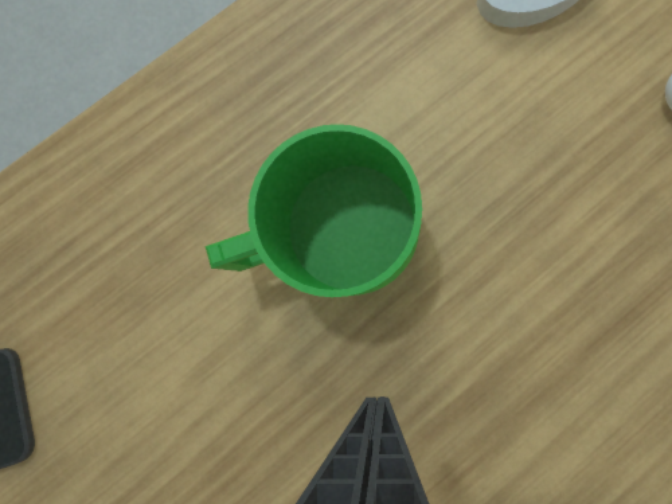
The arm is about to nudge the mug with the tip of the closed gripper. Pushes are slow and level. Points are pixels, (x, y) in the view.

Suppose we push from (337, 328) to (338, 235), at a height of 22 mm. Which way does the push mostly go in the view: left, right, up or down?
up

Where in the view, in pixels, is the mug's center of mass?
(337, 223)

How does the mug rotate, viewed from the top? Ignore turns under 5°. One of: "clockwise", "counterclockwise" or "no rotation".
no rotation
